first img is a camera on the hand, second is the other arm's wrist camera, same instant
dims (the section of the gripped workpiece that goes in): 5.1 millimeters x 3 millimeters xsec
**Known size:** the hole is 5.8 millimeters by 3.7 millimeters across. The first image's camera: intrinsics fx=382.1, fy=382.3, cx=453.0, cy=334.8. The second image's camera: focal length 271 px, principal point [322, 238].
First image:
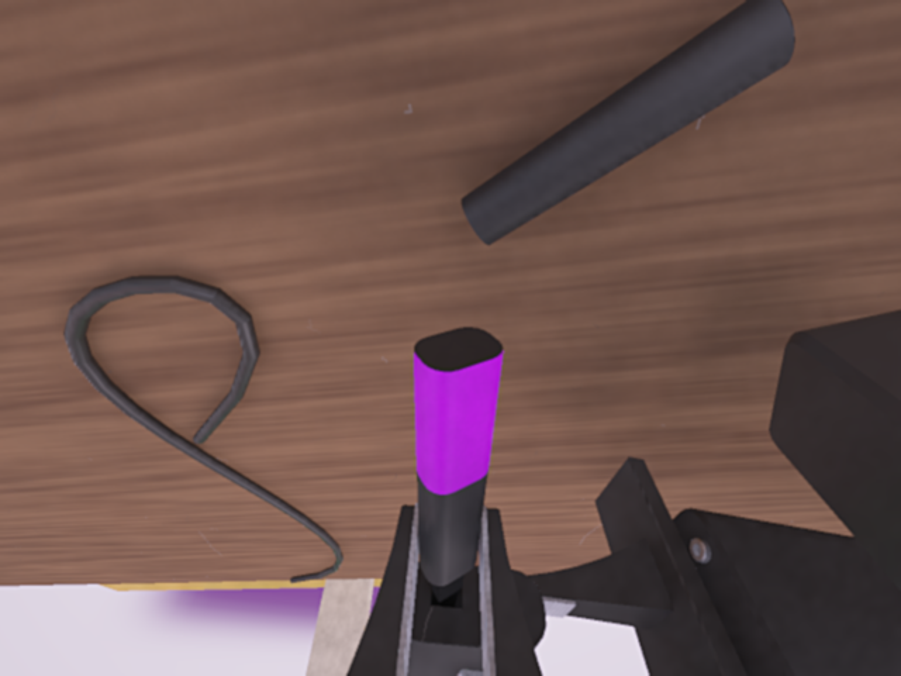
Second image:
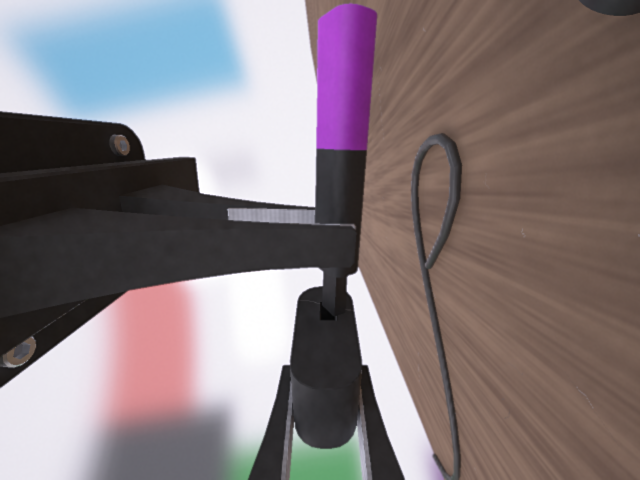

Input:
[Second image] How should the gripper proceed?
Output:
Tilt the gripped workpiece's tail end 7° closer to the camera, pivoting on its leading end. Roll it 31° clockwise, as seen from its tail end. Shift the gripped workpiece 1.1 mm left. Then slide it straight in.

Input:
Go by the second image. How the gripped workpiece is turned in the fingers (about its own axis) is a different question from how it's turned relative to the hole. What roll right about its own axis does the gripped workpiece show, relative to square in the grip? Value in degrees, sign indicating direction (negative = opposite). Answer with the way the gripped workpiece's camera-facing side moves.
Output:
32
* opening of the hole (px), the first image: [446, 595]
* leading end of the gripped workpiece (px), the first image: [447, 587]
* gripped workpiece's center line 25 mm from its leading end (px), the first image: [450, 507]
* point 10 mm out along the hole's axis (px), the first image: [455, 569]
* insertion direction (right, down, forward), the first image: [-0.16, 0.82, 0.55]
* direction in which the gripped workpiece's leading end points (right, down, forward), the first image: [-0.03, 0.85, 0.53]
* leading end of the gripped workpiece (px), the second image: [333, 309]
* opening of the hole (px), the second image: [328, 310]
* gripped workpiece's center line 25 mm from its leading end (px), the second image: [338, 200]
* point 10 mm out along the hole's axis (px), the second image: [328, 274]
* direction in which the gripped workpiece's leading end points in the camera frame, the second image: [-0.03, 0.94, 0.33]
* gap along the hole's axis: 0.5 mm
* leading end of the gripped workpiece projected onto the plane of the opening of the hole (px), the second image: [333, 310]
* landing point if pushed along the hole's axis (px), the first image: [446, 588]
